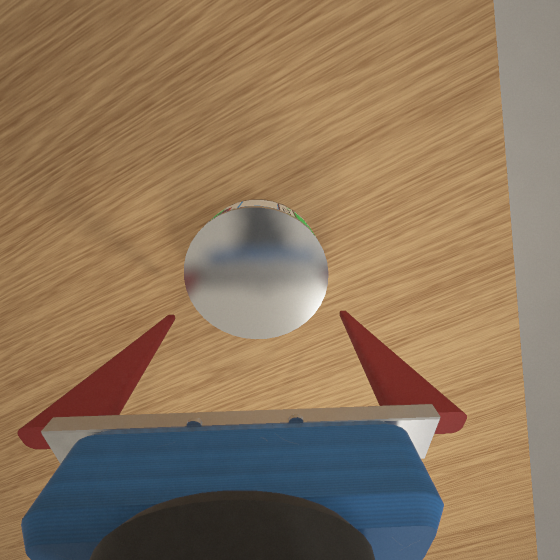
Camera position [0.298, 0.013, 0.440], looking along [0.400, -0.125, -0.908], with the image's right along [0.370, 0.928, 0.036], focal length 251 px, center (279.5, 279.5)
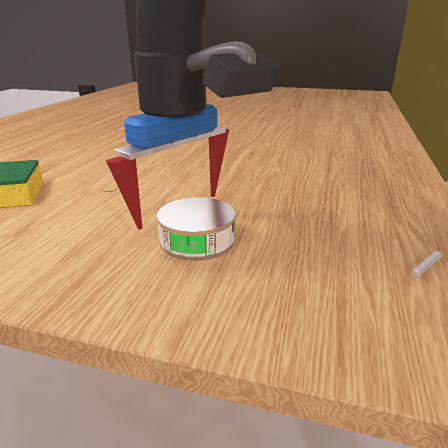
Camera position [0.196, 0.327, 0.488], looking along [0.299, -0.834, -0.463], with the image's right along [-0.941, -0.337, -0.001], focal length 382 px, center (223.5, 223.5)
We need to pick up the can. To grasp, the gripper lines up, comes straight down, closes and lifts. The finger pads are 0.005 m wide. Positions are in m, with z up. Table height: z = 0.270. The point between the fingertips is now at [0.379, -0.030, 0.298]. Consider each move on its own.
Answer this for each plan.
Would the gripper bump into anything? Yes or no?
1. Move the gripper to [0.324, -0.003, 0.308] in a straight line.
No
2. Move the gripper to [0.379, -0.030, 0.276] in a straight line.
No
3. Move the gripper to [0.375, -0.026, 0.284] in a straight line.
No
